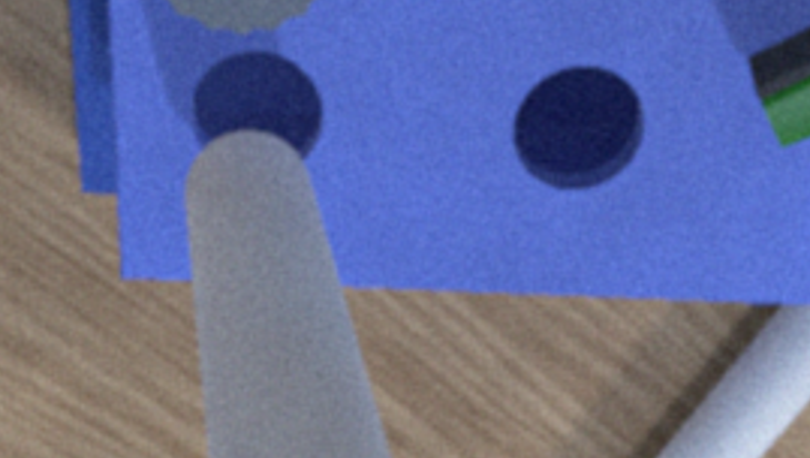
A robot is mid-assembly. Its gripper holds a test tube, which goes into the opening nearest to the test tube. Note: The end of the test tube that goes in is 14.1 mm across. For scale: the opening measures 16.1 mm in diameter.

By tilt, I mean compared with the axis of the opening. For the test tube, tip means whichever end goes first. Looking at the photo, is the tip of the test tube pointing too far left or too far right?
It's pointing too far left.
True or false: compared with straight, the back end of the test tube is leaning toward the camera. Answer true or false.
true
